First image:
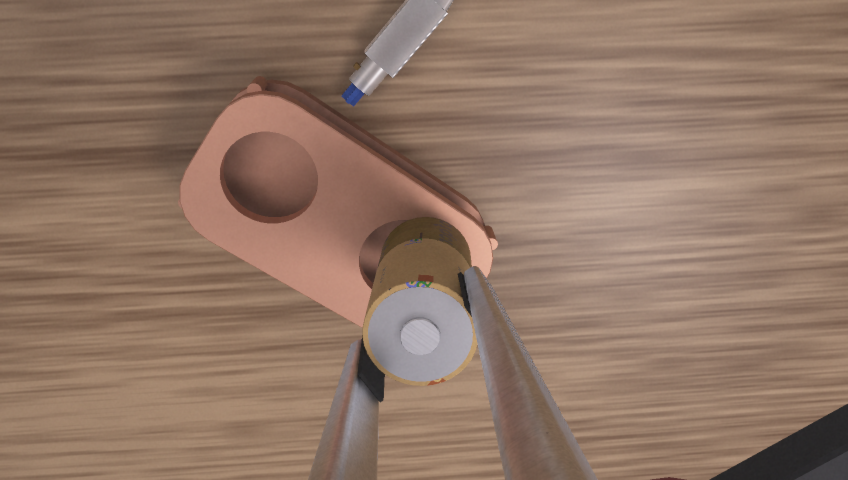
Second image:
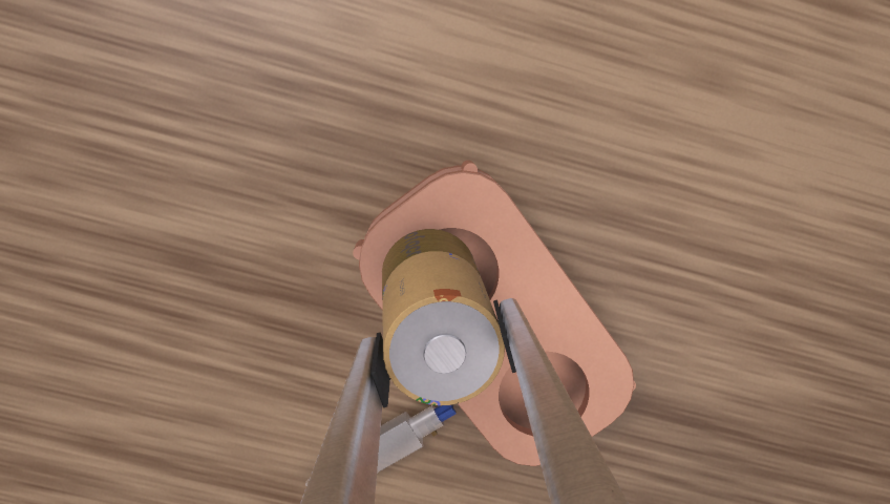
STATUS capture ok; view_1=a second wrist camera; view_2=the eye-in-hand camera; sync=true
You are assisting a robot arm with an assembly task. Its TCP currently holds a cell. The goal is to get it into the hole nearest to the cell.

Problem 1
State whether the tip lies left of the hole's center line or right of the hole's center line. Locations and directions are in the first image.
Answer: Right
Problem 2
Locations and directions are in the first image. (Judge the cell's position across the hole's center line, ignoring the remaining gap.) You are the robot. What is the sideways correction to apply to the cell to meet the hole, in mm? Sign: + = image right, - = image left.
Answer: -8.0 mm
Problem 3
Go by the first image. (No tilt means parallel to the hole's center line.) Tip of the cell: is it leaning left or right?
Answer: Right.
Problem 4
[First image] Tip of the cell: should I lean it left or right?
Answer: Left.
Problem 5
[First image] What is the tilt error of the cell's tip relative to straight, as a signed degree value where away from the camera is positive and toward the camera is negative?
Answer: +5.7°
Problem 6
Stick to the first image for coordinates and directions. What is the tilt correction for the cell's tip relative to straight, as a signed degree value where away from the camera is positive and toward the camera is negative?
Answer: -5.7°
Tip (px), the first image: [425, 259]
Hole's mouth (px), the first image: [404, 261]
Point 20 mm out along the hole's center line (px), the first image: [406, 287]
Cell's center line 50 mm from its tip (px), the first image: [421, 318]
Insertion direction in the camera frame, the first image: [-0.06, -0.41, 0.91]
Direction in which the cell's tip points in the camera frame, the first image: [0.03, -0.32, 0.95]
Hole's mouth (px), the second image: [451, 274]
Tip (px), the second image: [429, 273]
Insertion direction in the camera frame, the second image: [-0.04, -0.21, 0.98]
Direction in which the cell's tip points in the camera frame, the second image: [-0.09, -0.32, 0.94]
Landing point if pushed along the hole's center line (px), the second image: [428, 272]
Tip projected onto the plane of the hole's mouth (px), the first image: [425, 257]
